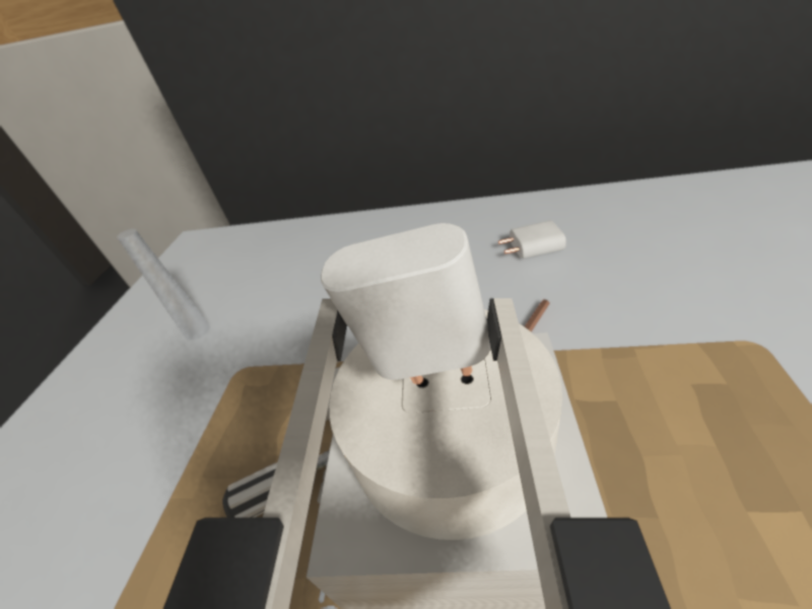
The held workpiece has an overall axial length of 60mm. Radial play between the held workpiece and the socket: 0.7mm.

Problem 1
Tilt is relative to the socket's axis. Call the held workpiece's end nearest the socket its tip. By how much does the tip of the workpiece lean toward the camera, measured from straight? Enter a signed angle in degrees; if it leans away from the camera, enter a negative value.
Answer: -4°
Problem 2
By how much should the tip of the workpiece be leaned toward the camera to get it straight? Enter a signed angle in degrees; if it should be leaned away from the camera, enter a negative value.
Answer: 4°
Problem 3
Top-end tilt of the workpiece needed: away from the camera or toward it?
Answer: The top end needs tilting 4° away from the camera.
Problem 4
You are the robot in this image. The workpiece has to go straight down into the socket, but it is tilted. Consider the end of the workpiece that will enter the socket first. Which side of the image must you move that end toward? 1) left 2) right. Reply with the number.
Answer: 1
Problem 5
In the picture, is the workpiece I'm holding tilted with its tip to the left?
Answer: No
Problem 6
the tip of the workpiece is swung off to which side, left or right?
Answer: right
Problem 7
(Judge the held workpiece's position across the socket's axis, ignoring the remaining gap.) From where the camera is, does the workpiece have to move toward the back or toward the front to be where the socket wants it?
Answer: back
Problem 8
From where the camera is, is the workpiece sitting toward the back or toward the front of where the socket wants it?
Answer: front
